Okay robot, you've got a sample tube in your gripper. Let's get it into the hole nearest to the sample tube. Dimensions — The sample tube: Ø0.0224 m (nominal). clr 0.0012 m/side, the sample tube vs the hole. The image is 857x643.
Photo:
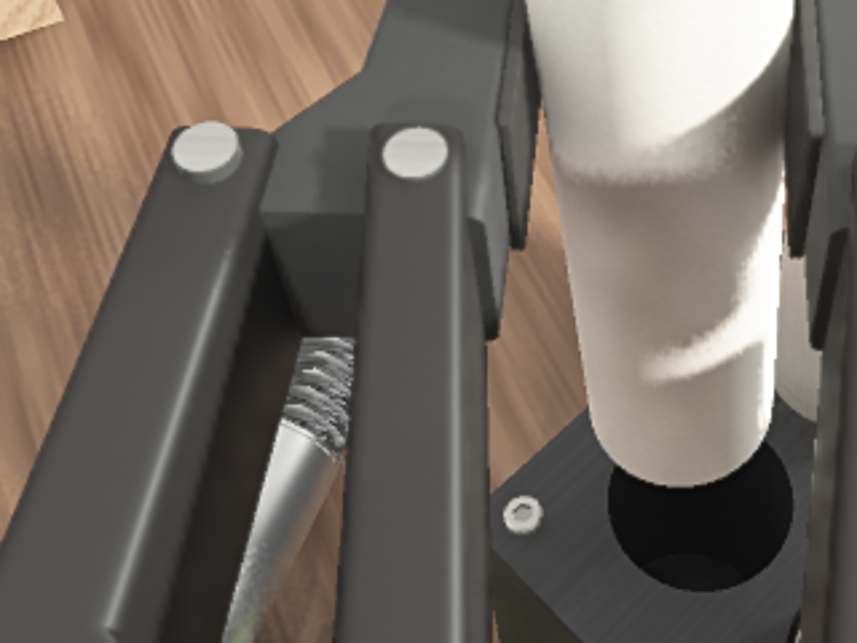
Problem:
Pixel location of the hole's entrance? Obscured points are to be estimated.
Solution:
(700, 498)

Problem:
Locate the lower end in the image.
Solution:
(680, 403)

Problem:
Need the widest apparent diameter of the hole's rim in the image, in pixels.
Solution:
187 px

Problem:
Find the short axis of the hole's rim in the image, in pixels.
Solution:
177 px

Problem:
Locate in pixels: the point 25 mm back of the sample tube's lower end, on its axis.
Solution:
(675, 294)

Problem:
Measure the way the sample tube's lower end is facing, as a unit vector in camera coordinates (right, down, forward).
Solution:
[0.03, 0.67, 0.74]

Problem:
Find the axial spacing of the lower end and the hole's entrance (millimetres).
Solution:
20.4 mm

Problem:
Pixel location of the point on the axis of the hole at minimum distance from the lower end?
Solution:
(707, 426)

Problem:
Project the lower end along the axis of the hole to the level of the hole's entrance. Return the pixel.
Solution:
(676, 477)

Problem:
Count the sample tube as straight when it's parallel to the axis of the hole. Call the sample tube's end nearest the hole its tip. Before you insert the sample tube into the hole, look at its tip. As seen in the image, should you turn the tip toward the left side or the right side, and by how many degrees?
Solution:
The left side, 3.0 degrees

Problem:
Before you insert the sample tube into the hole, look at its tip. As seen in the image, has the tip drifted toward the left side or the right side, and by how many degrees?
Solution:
The right side, 3.0 degrees

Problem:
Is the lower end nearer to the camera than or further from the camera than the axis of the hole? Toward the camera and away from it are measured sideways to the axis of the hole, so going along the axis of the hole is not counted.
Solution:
Further

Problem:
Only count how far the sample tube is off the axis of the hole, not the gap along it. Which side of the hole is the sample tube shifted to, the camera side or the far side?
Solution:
The far side, 2.7 mm.

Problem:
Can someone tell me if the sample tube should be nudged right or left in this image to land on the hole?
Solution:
It should be nudged right.

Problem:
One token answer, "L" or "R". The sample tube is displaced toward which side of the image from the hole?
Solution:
L
